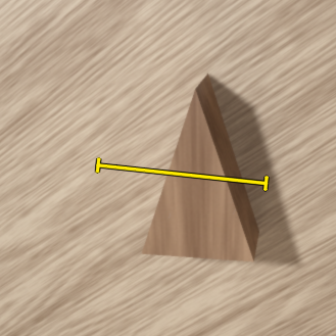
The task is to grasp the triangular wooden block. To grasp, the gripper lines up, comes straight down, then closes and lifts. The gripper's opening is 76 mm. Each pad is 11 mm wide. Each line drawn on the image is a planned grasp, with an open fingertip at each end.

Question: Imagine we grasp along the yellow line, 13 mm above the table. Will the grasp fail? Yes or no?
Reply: No
